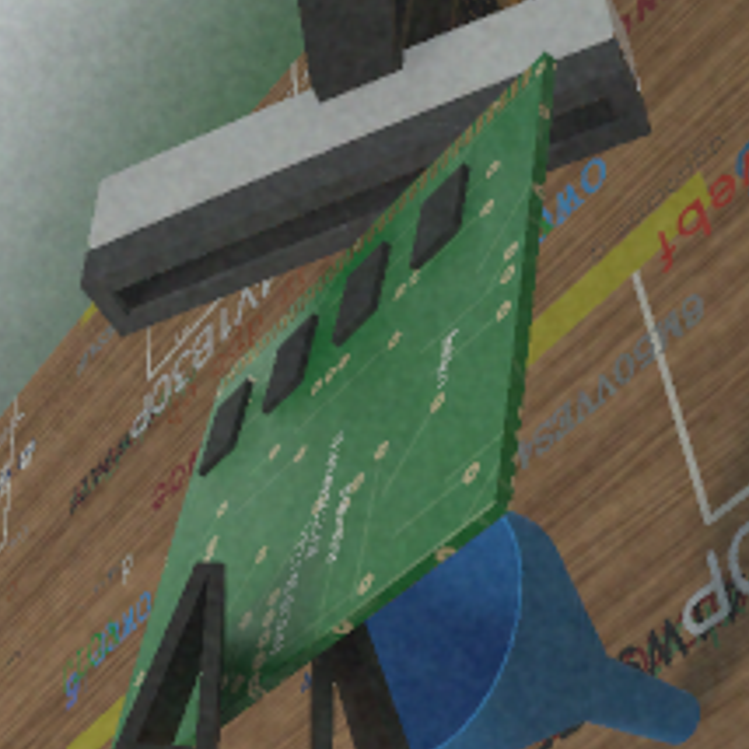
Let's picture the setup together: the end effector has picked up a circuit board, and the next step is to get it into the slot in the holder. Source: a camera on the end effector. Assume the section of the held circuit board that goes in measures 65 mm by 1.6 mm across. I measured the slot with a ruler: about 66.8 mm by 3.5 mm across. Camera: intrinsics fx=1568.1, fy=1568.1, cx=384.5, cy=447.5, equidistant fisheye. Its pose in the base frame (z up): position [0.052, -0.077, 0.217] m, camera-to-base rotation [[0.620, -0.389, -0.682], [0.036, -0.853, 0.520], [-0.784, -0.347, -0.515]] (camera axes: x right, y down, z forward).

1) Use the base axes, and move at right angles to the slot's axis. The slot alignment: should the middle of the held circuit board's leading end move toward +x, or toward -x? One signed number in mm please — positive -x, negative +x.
+2.6
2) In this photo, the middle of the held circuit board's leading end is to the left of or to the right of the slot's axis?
Right
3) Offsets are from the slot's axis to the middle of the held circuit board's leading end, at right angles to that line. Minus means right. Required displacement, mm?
2.1 mm
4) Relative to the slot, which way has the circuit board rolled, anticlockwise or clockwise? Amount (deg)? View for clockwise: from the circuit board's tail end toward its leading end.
Anticlockwise, 27.8 degrees
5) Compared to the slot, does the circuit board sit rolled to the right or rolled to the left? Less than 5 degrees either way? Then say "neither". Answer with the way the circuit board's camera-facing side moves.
Left
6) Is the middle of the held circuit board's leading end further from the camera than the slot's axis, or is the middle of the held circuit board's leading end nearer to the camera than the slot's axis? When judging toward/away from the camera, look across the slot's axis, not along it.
Nearer
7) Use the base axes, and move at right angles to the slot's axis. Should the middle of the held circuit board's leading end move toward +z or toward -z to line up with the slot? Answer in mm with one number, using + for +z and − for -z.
+0.6
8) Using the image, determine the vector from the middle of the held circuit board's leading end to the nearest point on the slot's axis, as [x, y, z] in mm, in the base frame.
[-2.6, -0.5, 0.6]
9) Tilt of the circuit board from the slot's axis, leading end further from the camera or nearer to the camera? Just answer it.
Further
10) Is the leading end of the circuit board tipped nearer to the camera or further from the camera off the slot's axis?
Further
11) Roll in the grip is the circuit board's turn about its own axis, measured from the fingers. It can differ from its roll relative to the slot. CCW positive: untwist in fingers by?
+31.8°
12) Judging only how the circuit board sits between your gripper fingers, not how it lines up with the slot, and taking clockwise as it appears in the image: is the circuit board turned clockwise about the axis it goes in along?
Yes
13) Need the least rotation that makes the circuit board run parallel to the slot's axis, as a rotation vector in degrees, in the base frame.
[7, 2, 4]
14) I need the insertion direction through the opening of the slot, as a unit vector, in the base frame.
[-0.19, 0.98, -0.09]
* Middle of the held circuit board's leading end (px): (372, 232)
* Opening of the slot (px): (354, 210)
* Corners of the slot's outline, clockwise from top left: (114, 294), (606, 100), (616, 122), (129, 312)
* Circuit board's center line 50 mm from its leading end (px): (298, 552)
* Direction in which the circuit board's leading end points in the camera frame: [0.13, -0.70, 0.70]
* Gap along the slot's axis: 6.5 mm
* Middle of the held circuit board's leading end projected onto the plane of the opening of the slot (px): (371, 198)
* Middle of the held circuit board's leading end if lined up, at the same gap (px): (354, 244)
